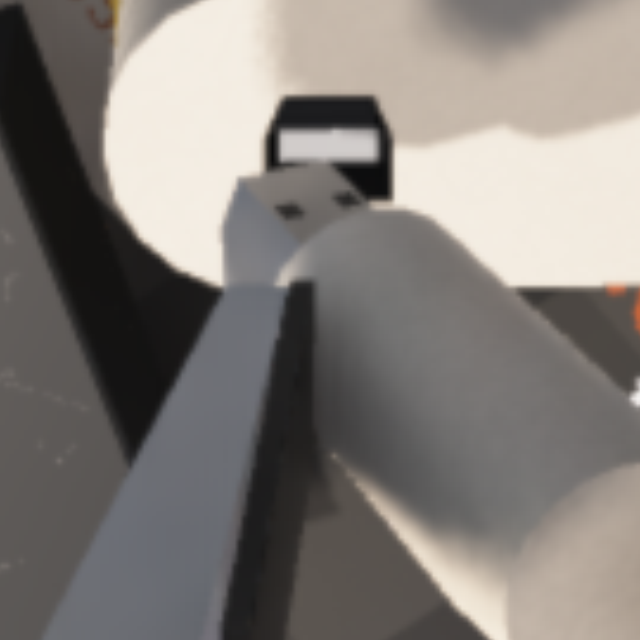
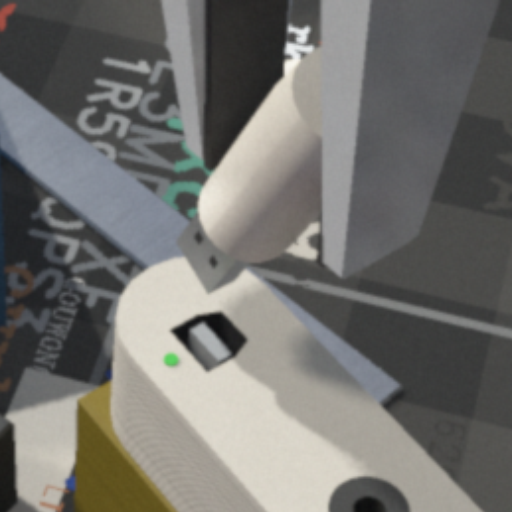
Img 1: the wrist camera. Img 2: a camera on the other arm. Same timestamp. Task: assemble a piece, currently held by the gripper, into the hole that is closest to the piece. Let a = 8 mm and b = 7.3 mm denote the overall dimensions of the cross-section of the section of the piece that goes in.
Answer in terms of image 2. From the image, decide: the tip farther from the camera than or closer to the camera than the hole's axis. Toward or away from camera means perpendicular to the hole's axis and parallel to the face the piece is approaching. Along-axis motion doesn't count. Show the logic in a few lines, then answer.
Image 2: tip at [213, 257], hole at [211, 338]
Image 1: tip at [281, 222], hole at [328, 150]
Let g be the gap along the axis, d the offset away from image 2's camera, and s the offset to the right in image 2
s ≈ -1.3 mm
In image 2 it looks 10.1 mm out along the axis: 0.63 g + 0.78 d = 10.1
In image 1 it looks 4.0 mm out along the axis: 0.45 g - 0.66 d - 0.6 s = 4.0
Solving: g = 12.0 mm, d = 3.3 mm
=> Farther

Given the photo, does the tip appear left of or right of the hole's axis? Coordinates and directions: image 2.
Left

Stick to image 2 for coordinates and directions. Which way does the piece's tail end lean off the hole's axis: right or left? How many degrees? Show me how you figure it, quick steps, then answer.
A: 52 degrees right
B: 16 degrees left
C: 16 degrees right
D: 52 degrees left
Tip at [213, 257]
30 mm back along its center line: [307, 141]
If it were straight, that would be at [240, 71]
The difference has a component of 76.9 px right
At about 9.2 px/mm, that's 76.9 / 9.2 = 8.4 mm
Its tail end leans asin(8.4 / 30) = 16° that way, so its tip points left
=> C

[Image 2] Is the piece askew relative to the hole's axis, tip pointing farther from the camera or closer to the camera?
Farther
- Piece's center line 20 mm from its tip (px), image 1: [426, 376]
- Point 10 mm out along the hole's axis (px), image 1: [334, 224]
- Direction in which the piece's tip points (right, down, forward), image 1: [-0.40, -0.39, 0.83]
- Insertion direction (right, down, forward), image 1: [-0.04, -0.47, 0.88]
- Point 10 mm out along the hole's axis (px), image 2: [219, 288]
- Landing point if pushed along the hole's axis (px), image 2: [205, 317]
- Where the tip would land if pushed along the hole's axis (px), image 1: [278, 133]
